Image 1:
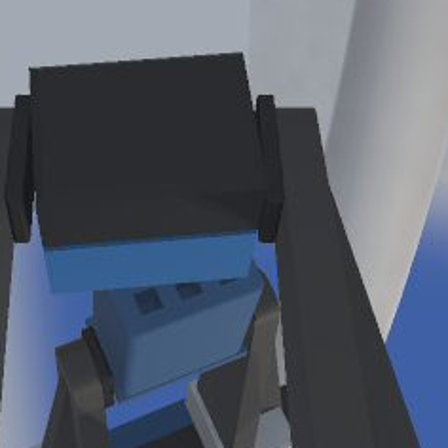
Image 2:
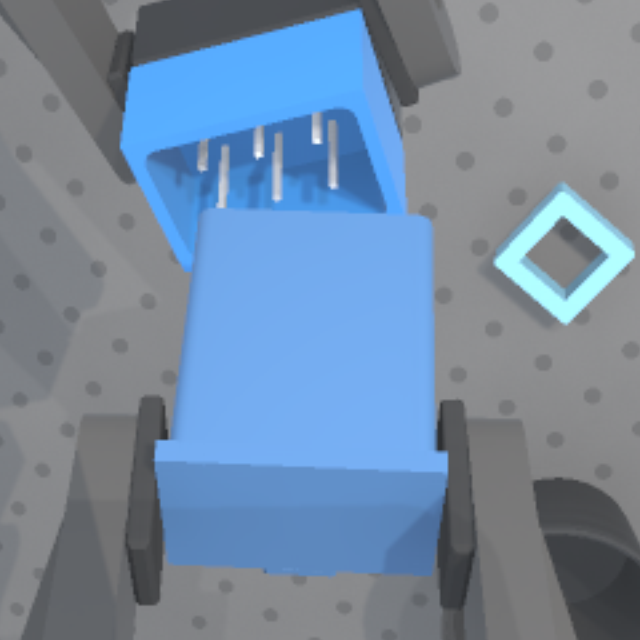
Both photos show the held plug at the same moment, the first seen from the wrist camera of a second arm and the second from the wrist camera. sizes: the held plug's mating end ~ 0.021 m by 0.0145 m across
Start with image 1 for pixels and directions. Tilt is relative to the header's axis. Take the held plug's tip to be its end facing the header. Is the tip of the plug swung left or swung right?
It's swung right.

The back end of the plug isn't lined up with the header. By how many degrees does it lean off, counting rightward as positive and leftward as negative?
-2°

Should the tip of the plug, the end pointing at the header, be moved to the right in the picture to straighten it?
No

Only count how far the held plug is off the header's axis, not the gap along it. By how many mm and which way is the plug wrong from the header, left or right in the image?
5.3 mm right

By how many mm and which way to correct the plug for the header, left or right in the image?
5.3 mm left
